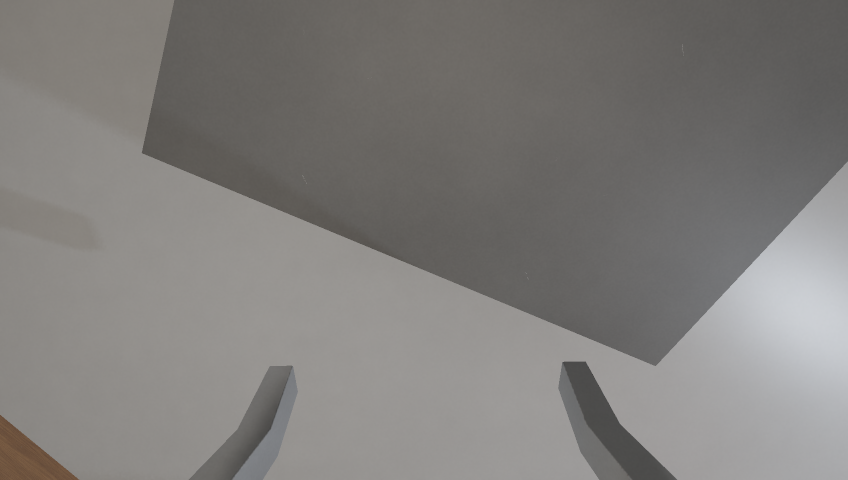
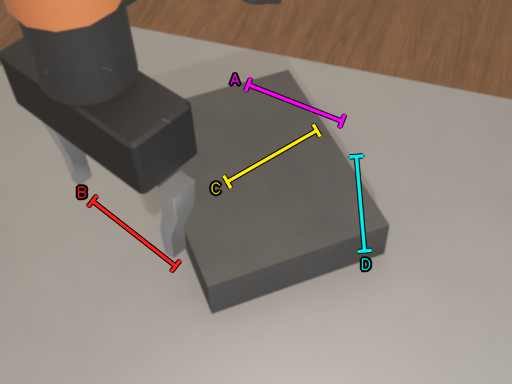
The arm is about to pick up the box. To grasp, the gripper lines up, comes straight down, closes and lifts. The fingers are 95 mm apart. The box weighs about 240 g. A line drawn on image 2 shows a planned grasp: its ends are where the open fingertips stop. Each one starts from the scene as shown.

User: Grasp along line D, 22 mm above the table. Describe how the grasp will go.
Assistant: It slips out as the fingers close.

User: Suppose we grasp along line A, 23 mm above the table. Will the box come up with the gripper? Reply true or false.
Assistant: false

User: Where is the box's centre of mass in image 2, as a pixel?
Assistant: (254, 179)
